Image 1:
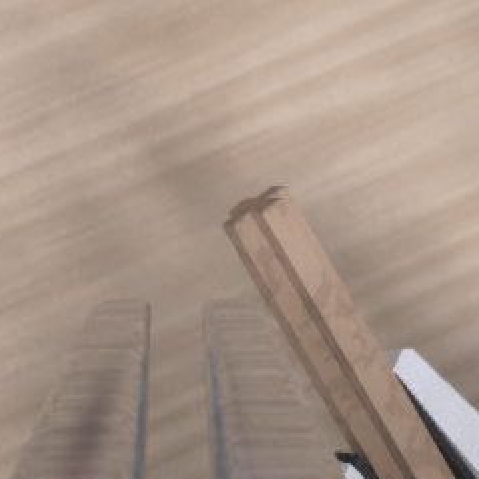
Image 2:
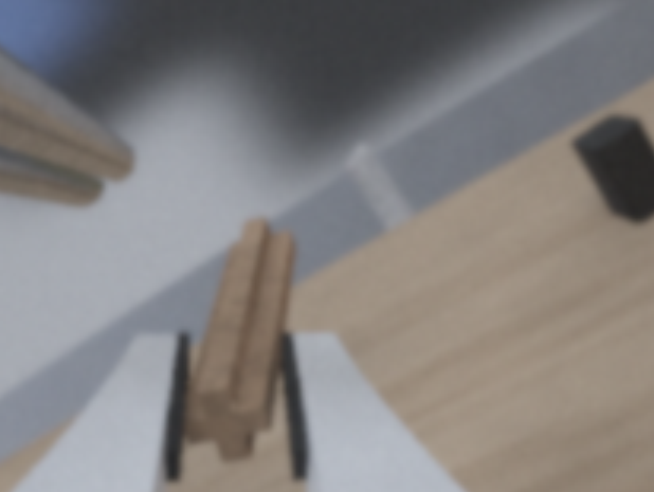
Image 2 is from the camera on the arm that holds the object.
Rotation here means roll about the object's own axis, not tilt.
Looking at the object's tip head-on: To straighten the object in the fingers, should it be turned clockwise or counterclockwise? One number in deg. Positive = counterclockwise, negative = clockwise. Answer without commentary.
15.7
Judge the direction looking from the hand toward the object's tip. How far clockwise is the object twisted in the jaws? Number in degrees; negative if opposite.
-15.7
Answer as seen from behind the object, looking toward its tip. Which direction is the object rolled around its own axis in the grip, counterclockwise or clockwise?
Counterclockwise
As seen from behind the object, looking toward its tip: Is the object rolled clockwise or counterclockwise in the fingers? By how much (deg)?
Counterclockwise, 15.7 degrees
